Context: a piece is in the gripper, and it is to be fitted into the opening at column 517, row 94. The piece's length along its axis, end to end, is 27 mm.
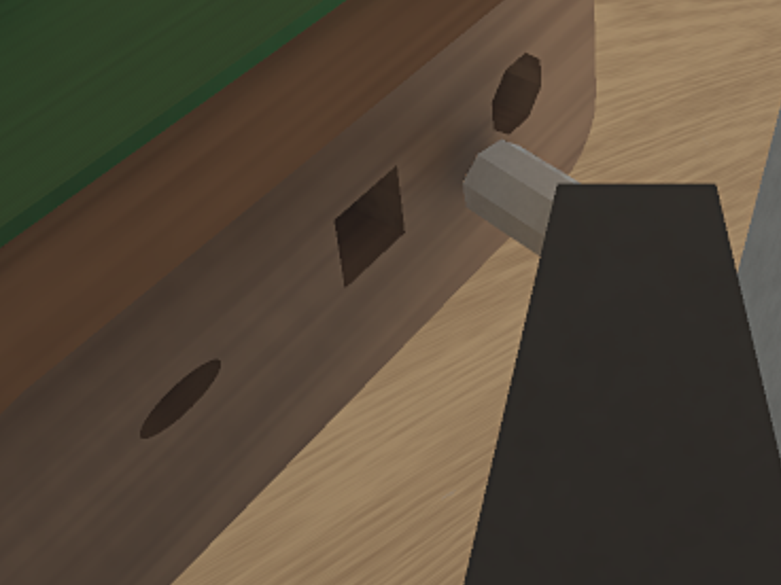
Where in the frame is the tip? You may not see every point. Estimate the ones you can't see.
(489, 174)
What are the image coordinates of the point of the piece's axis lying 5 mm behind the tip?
(520, 193)
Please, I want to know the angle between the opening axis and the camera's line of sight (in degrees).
61
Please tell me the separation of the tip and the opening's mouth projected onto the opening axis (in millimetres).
3.4
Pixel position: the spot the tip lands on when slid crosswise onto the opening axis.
(541, 103)
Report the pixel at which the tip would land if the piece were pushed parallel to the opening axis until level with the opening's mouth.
(465, 163)
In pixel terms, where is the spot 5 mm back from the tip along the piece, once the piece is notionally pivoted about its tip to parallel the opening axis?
(527, 190)
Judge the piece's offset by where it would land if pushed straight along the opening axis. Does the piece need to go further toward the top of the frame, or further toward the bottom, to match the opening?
Further toward the top
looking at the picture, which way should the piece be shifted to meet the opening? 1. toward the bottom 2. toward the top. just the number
2
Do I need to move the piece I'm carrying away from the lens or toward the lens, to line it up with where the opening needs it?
I need to move it away from the lens.
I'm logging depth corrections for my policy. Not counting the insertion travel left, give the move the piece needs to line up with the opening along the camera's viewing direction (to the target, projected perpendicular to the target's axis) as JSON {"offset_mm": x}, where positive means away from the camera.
{"offset_mm": 4.7}
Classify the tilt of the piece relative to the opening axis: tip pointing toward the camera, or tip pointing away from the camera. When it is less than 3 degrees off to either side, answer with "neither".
Away
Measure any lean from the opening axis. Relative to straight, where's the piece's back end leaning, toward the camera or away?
It's leaning toward the camera.
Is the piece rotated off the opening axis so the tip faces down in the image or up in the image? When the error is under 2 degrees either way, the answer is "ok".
Up
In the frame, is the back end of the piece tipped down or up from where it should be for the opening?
down
